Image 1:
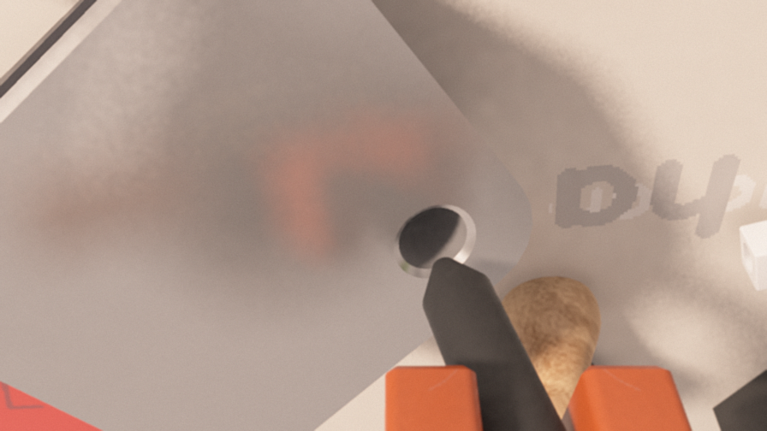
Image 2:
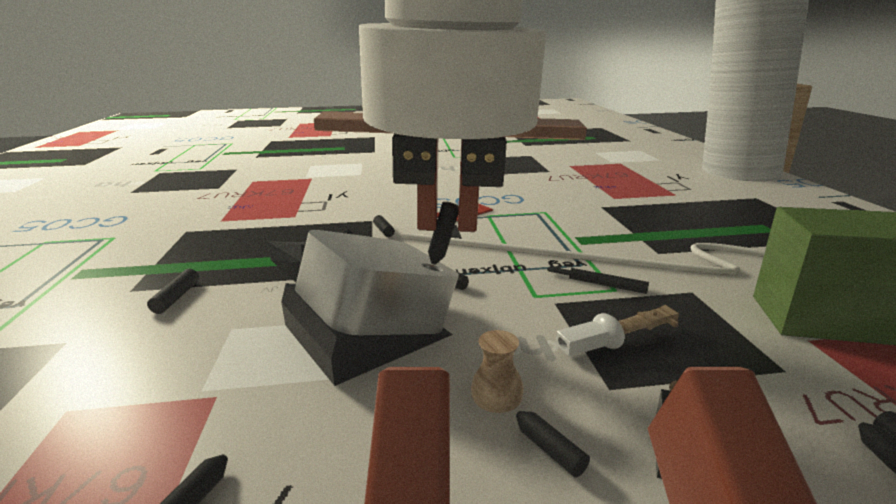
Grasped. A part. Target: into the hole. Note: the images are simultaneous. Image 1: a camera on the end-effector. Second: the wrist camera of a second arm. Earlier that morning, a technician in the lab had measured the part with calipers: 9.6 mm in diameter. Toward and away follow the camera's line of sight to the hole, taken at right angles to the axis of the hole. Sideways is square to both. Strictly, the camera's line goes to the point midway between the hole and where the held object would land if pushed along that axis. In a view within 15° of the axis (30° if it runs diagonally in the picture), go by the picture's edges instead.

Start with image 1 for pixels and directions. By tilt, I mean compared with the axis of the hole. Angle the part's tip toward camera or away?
away
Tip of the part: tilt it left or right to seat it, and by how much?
Left by 5°
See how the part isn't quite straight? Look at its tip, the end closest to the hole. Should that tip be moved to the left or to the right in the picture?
Left
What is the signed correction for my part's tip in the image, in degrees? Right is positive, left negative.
-5°
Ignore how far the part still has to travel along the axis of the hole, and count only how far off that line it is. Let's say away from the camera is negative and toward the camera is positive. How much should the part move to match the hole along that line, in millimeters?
+1.8 mm
